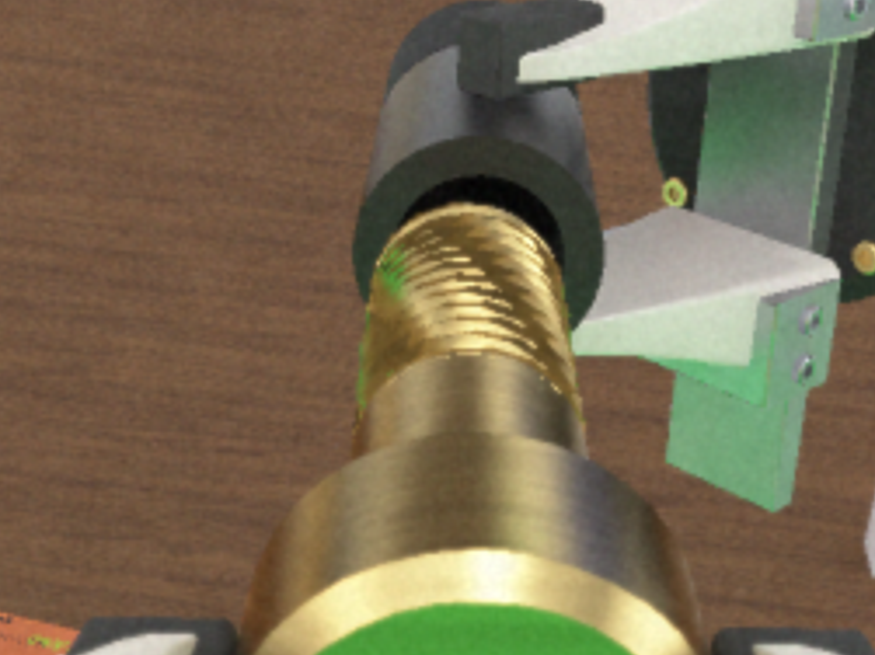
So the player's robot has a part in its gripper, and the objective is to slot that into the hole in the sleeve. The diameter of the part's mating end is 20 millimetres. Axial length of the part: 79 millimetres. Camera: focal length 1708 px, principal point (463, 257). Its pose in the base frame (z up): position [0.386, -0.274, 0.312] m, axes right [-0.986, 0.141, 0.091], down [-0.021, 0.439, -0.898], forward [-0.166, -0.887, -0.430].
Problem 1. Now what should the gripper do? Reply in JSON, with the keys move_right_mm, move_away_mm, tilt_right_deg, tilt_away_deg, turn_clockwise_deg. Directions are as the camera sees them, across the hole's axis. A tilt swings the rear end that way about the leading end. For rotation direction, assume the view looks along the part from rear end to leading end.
{"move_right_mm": 1.2, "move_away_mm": 6.8, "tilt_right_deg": -1, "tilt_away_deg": 0, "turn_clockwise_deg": 0}
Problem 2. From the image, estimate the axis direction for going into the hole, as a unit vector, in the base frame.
[-0.16, -0.98, -0.08]
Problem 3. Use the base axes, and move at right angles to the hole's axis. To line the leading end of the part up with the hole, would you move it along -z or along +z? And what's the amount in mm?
6.7 mm -z
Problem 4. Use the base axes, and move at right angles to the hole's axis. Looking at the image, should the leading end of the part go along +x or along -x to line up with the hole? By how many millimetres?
1.6 mm -x
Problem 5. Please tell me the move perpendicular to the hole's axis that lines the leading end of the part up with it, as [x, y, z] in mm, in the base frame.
[-1.6, 0.8, -6.7]
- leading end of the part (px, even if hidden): (466, 291)
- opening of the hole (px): (478, 256)
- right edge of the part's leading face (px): (554, 292)
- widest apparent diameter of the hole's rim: 172 px
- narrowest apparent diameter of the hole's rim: 160 px
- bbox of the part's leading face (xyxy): [378, 208, 554, 370]
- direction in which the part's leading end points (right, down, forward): [0.00, -0.36, 0.93]
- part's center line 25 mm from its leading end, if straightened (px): (462, 397)
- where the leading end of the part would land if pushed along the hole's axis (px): (469, 202)
